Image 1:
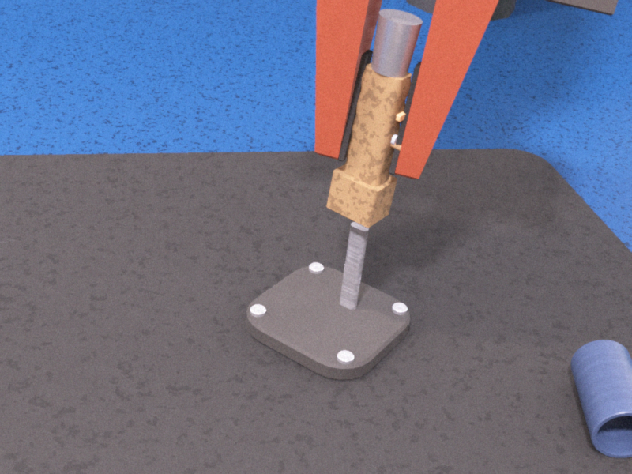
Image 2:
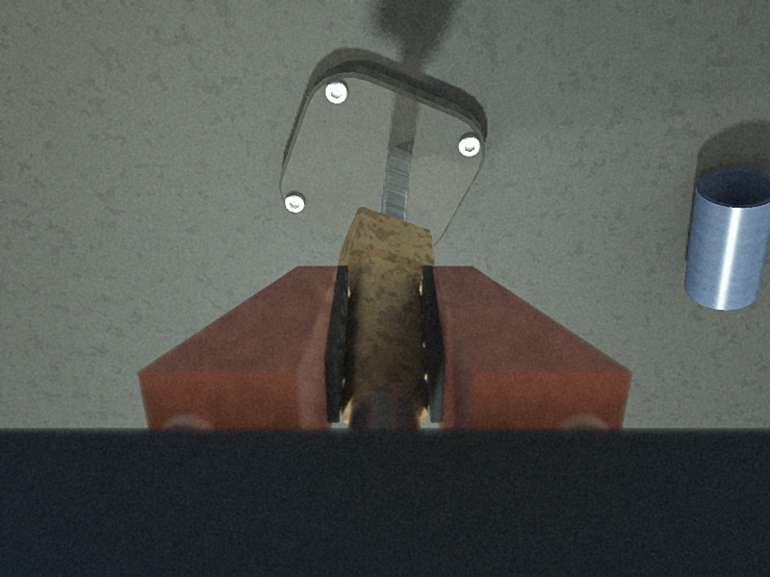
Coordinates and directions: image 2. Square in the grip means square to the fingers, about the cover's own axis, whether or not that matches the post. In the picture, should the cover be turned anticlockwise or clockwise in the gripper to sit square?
anticlockwise
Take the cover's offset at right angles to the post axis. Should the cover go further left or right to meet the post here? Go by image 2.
right
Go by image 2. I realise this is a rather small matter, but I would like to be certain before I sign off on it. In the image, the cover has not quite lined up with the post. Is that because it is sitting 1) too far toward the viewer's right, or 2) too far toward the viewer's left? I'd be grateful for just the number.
2
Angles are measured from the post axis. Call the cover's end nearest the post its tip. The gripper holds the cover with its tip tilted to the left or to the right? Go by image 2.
The tip is tilted to the left.
